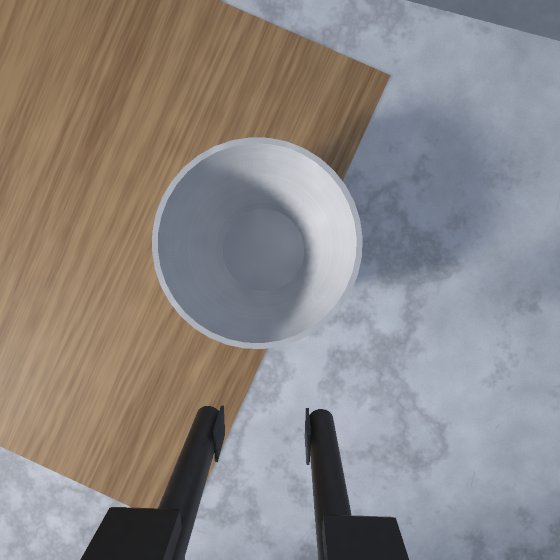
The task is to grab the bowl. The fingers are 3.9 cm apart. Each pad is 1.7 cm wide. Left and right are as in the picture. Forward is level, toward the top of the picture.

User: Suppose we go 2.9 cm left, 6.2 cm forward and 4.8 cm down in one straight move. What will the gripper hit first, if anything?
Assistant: The bowl
